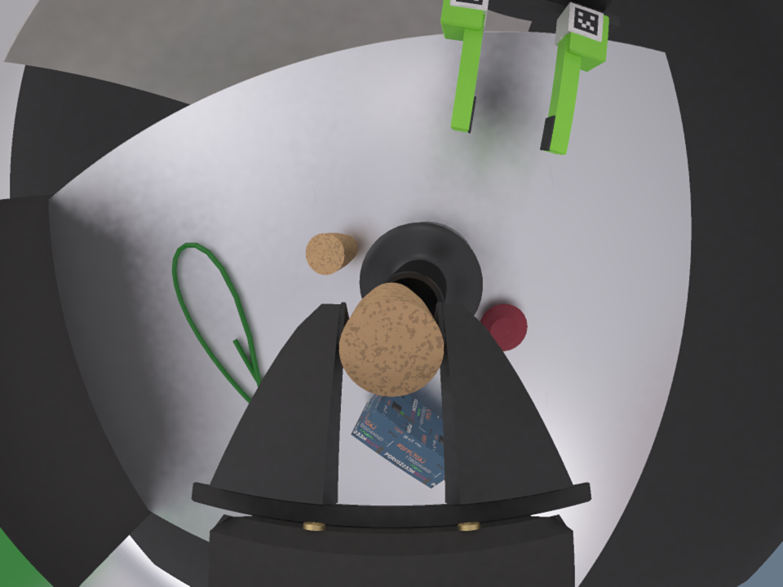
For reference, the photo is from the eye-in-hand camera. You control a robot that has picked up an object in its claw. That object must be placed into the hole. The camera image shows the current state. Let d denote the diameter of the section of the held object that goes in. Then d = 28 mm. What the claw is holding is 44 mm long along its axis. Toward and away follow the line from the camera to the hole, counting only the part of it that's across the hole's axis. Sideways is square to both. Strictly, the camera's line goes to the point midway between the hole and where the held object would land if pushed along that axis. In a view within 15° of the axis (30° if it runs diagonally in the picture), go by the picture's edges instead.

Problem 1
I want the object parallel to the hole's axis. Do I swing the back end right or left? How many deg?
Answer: left, 9 degrees
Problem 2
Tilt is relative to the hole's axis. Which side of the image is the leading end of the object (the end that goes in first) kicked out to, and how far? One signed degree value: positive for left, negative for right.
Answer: 9°
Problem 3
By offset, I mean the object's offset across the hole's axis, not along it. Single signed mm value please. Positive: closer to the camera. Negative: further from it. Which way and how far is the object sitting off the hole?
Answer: 3.1
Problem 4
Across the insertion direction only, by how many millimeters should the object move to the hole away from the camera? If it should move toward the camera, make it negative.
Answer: +3.1 mm
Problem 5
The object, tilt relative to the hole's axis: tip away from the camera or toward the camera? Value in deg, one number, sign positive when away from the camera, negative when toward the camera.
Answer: 6
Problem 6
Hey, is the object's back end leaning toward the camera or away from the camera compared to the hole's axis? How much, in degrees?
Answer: toward, 6 degrees
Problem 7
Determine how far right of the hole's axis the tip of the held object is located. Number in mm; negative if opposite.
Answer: -6.0
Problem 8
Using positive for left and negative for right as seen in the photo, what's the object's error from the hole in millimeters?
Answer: +6.0 mm
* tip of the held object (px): (391, 309)
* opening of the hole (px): (409, 306)
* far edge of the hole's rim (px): (395, 329)
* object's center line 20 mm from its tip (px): (391, 324)
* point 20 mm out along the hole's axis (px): (402, 318)
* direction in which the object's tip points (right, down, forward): [0.00, -0.22, 0.98]
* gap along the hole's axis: 26.5 mm
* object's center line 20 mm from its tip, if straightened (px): (380, 325)
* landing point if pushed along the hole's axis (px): (401, 294)
